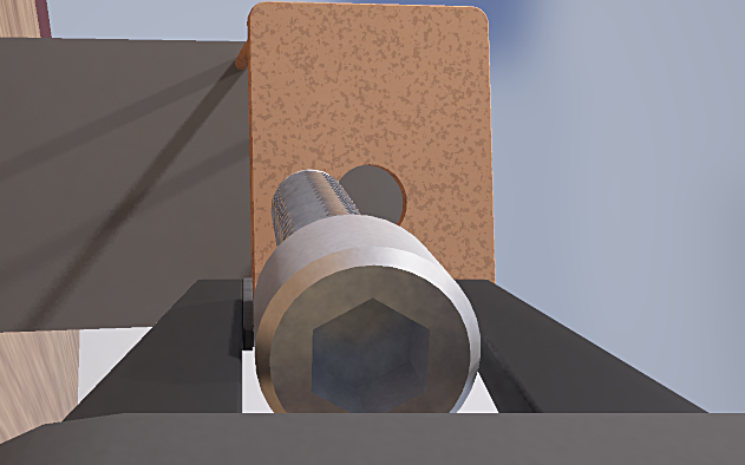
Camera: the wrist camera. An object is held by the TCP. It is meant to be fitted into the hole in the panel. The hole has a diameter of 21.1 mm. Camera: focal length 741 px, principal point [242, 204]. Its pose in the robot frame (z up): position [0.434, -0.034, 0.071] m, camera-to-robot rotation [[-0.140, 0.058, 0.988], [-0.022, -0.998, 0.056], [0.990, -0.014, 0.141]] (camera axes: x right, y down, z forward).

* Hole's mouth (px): [370, 202]
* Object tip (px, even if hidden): [308, 205]
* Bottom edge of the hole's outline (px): [374, 240]
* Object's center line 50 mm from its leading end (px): [331, 263]
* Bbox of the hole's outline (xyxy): [333, 164, 406, 240]
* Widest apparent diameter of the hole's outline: 77 px
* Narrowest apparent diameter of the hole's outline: 73 px
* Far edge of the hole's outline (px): [406, 198]
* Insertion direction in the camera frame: [-0.14, 0.03, 0.99]
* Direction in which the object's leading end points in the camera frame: [0.00, -0.22, 0.98]
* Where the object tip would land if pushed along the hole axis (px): [300, 206]
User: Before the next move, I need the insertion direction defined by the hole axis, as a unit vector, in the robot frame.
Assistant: [1.00, 0.03, 0.00]
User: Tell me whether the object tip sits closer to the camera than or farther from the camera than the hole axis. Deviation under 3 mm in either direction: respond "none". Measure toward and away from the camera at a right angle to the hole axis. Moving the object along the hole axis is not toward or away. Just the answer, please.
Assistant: Closer
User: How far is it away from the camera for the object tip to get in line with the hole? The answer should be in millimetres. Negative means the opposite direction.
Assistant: 20
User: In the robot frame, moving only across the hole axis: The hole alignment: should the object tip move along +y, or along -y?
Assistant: +y
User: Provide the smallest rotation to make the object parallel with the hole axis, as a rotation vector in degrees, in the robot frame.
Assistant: [0, 8, -14]
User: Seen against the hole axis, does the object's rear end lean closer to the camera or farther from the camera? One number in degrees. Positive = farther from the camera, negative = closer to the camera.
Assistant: -10
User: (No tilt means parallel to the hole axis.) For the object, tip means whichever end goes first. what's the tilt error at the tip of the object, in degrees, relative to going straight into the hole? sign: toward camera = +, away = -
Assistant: -10°
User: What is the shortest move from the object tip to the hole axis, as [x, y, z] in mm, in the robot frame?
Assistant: [0.0, 0.9, 19.5]
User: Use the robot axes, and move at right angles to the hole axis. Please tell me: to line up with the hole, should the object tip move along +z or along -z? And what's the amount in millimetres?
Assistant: +z, 20 mm
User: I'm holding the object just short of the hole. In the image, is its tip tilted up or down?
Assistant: Up
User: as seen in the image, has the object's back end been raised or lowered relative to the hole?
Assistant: it's been lowered.
